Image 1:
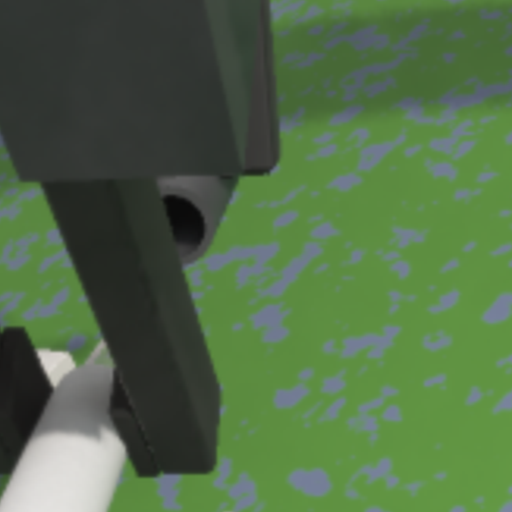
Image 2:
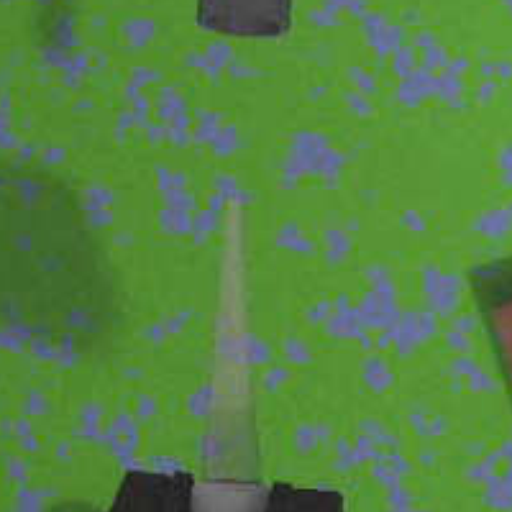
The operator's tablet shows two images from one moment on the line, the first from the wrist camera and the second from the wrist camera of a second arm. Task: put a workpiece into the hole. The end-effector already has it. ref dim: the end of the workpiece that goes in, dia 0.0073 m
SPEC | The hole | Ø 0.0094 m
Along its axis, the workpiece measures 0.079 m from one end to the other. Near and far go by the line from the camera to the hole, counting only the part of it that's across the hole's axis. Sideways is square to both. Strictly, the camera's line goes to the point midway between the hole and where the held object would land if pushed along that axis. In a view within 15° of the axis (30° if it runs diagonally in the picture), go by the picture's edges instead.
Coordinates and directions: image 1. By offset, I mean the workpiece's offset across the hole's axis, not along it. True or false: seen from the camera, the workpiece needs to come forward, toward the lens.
True
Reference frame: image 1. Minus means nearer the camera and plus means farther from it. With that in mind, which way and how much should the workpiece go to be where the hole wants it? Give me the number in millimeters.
-1.2 mm
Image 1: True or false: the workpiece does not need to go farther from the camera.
True
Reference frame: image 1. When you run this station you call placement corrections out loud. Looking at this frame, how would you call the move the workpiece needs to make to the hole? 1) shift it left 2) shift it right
1
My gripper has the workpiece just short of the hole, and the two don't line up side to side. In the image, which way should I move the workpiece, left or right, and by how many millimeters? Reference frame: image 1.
Left, 0.8 mm
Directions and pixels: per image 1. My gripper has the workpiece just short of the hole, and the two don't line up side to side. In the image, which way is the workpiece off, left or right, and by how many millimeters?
Right, 0.8 mm
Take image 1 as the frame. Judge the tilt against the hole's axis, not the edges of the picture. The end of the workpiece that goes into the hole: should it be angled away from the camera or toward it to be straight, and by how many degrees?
Toward the camera, 2°
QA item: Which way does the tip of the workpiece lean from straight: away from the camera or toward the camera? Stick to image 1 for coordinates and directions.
The tip leans 2° away from the camera.
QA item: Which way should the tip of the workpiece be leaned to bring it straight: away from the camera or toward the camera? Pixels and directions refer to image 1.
The tip should be leaned 2° toward the camera.
